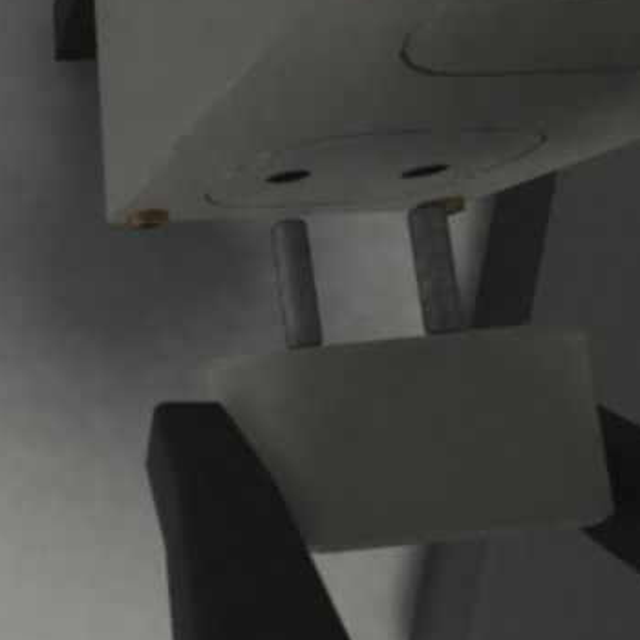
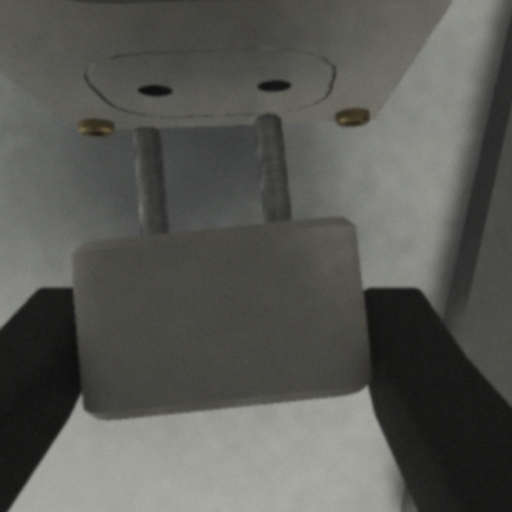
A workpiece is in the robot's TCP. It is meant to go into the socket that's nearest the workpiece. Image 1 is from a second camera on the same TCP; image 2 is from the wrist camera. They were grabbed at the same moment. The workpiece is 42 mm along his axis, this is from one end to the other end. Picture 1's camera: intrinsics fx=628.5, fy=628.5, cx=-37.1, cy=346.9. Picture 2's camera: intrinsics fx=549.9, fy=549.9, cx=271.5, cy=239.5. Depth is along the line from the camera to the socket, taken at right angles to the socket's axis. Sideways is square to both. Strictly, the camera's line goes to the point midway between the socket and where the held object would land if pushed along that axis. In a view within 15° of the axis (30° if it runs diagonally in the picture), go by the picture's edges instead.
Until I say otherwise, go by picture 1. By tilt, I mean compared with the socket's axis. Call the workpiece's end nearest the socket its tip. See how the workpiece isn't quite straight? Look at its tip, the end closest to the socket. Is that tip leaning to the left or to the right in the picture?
Left
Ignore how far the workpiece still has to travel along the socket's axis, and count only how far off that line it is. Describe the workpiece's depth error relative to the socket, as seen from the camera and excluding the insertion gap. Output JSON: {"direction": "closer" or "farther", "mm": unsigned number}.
{"direction": "closer", "mm": 2}
